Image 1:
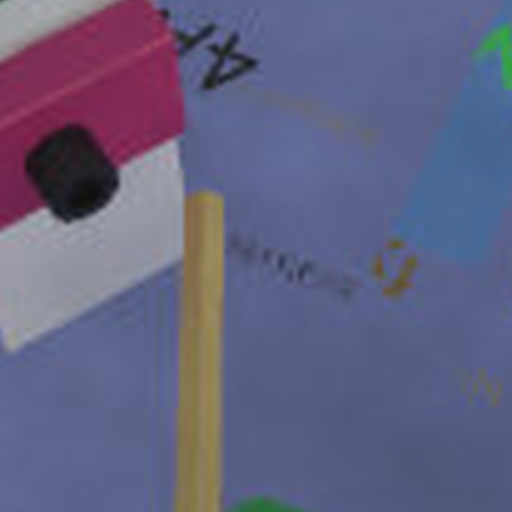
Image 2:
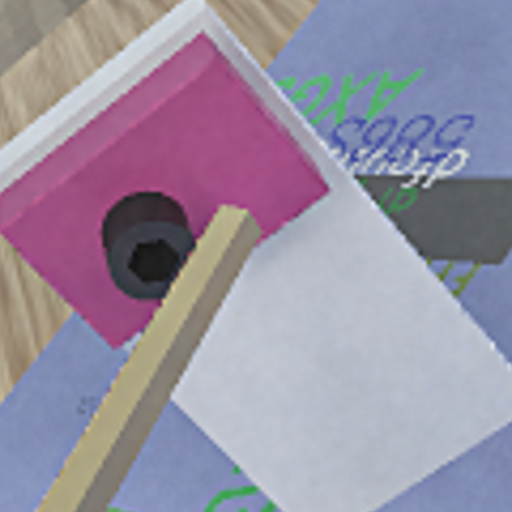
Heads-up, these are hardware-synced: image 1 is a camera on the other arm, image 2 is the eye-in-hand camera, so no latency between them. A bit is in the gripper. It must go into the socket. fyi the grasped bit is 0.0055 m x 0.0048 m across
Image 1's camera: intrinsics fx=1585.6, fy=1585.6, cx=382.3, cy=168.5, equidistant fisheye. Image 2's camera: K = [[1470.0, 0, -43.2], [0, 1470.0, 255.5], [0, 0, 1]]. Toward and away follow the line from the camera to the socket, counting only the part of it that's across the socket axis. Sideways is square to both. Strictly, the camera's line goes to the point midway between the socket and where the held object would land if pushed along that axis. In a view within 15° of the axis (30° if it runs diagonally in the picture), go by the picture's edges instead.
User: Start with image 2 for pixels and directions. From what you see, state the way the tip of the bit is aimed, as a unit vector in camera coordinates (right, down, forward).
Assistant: [0.47, -0.61, 0.64]
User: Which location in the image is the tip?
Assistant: (237, 224)
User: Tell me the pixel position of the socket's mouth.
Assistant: (153, 261)
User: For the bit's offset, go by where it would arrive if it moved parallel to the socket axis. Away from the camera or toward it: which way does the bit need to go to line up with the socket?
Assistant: away
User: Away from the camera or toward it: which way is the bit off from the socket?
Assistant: toward
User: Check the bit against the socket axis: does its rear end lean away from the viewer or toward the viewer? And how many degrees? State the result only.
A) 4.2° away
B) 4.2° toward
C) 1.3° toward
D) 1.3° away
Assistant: A
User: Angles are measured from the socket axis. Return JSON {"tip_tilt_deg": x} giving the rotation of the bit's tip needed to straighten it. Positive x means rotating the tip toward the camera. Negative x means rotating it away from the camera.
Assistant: {"tip_tilt_deg": -4.2}
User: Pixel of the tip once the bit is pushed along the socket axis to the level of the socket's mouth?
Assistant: (218, 178)
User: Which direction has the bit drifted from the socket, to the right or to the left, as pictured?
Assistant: It has drifted to the right.
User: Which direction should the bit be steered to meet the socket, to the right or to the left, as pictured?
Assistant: It should be steered to the left.
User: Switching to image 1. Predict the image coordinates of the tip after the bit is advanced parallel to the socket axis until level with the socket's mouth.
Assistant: (160, 139)
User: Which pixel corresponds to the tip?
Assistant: (205, 201)
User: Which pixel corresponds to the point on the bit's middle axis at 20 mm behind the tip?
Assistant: (201, 336)
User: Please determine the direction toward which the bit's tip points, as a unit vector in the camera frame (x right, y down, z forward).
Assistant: [-0.05, -0.76, 0.65]
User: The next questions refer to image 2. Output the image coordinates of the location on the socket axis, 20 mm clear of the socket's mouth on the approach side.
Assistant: (179, 357)
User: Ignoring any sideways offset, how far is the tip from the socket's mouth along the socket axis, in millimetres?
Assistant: 11.0 mm
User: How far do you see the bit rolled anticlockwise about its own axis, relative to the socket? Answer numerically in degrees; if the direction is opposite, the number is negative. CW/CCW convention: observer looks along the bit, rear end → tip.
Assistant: -5.0
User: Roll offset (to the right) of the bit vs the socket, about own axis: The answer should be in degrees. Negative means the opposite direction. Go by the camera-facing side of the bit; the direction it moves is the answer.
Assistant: 5.0
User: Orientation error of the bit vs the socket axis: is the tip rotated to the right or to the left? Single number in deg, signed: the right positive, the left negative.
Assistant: 32.1
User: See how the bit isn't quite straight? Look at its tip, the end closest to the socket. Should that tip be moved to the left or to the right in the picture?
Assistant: Left
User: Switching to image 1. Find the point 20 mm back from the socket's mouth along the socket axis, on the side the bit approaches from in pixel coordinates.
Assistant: (164, 313)
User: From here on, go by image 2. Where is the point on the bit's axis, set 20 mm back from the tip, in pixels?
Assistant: (161, 355)
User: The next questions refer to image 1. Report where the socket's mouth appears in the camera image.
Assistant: (85, 195)
